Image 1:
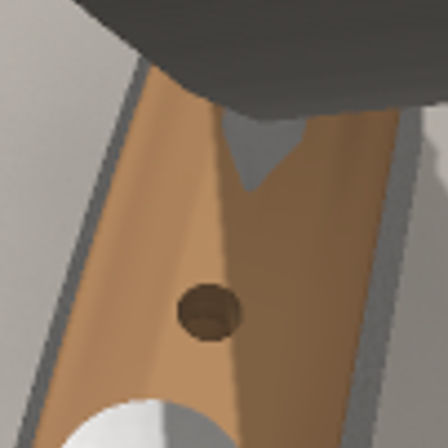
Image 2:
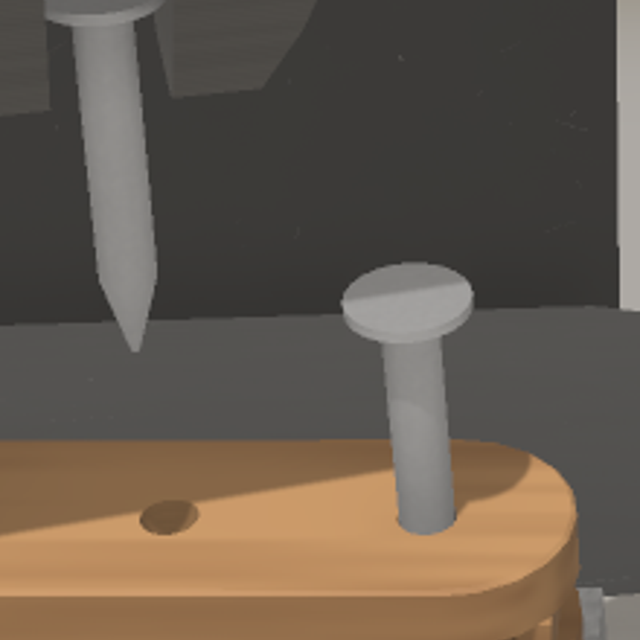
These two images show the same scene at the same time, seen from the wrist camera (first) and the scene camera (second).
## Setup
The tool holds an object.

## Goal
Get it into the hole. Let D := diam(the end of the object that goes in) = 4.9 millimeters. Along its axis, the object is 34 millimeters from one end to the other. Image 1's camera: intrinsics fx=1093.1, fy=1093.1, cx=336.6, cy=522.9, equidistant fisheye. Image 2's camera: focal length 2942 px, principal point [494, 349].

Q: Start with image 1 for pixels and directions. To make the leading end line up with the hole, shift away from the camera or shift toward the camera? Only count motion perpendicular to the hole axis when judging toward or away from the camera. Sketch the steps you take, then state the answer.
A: Image 1: leading end at [248, 187], hole at [209, 312]
Image 2: leading end at [135, 349], hole at [169, 517]
Let g be the gap along the axis, d the offset away from image 1's camera, and s the offset to the right in image 1
s ≈ 1.1 mm
In image 1 it looks 8.5 mm out along the axis: 0.46 g + 0.89 d - 0.01 s = 8.5
In image 2 it looks 14.3 mm out along the axis: 0.81 g + 0.12 d + 0.57 s = 14.3
Solving: g = 16.7 mm, d = 0.9 mm
So: toward
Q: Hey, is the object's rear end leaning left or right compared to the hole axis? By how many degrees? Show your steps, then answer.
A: Leading end at [248, 187]
10 mm back along its center line: [269, 98]
If it were straight, that would be at [268, 93]
The difference has a component of 1.6 px right
At about 17.54 px/mm, that's 1.6 / 17.54 = 0.1 mm
Its rear end leans asin(0.1 / 10) = 1° that way, so its leading end points left
So: right, 1 degree
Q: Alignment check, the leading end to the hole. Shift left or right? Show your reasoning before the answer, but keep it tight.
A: Leading end at [248, 187], hole at [209, 312]
Gap along the axis ≈ 16.7 mm
Pushed straight in, it lands at [225, 303]
Its miss has a component of 14.3 px right
Scale that way ≈ 12.77 px/mm
Offset = 14.3 / 12.77 = 1.1 mm
So: left
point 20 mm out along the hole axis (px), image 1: [234, 167]
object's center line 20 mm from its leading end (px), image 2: [114, 140]
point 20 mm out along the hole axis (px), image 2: [140, 323]
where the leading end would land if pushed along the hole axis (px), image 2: [159, 509]
